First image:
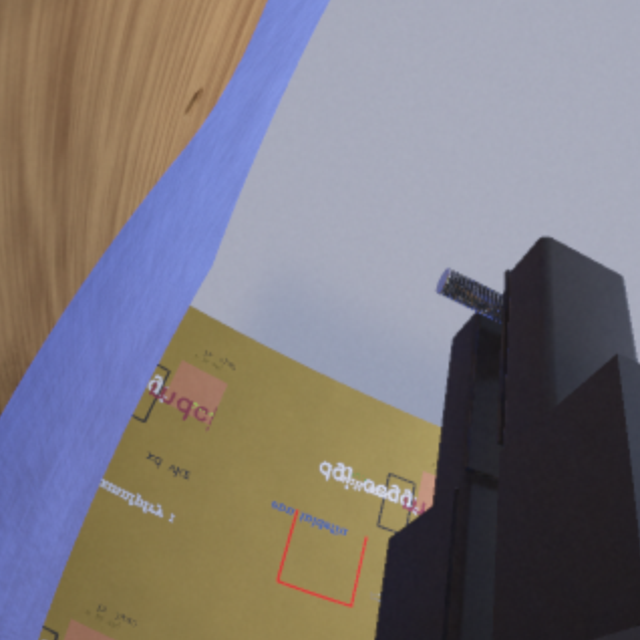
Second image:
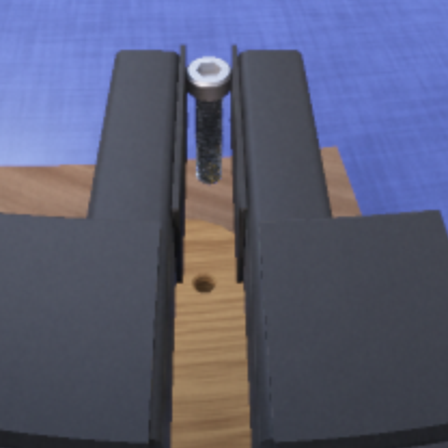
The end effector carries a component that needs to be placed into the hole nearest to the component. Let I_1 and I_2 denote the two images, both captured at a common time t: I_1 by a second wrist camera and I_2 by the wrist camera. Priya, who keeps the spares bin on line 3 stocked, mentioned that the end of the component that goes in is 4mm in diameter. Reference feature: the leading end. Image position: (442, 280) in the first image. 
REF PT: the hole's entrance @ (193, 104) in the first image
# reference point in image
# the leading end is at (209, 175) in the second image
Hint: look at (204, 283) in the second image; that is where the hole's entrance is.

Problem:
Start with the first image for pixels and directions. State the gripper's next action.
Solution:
Move the component 4.2 mm up in the image and 5.0 mm farther from the camera. Then guide it straight in.
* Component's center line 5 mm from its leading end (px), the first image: (474, 295)
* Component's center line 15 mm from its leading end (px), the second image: (208, 102)
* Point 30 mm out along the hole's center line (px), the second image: (206, 191)
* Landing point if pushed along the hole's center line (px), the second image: (205, 310)
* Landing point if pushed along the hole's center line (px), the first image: (170, 127)
